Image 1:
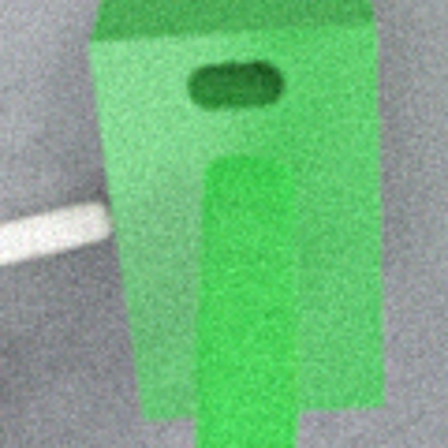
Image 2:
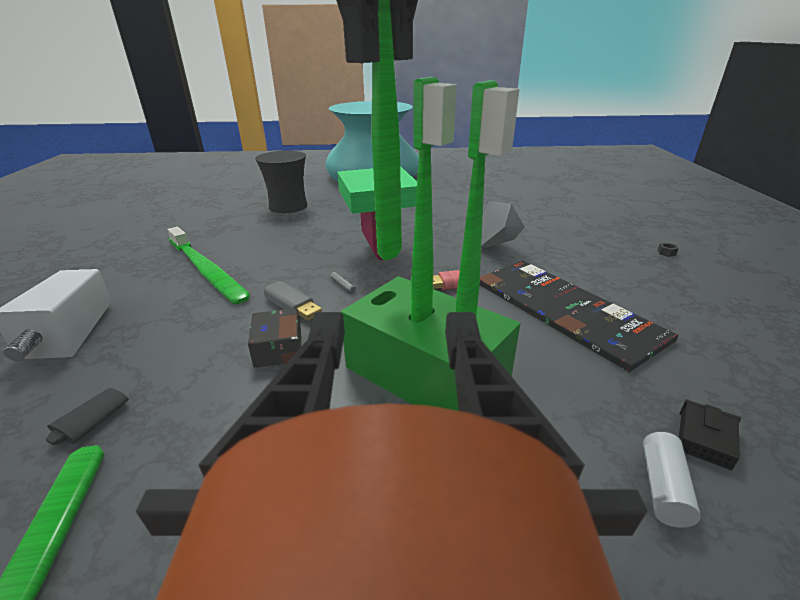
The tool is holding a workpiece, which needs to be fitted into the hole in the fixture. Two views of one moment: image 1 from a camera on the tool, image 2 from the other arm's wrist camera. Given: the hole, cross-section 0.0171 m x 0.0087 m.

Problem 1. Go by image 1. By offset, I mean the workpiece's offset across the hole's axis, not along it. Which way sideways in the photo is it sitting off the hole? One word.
right
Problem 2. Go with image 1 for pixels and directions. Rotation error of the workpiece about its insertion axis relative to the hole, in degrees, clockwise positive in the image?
+12
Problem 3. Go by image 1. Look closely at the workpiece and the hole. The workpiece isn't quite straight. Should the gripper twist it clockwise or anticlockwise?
anticlockwise
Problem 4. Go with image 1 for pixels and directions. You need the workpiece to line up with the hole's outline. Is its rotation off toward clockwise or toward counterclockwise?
It's off toward clockwise.
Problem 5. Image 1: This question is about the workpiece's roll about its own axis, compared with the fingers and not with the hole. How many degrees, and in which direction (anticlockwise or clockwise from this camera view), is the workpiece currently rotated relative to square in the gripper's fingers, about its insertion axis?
9°, clockwise
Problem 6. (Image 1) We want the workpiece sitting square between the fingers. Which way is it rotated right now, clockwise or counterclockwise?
Right now it's rotated clockwise, by 9°.
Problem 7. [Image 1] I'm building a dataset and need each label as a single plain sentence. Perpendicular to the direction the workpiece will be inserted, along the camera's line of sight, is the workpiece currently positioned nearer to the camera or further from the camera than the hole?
It is positioned further from the camera.
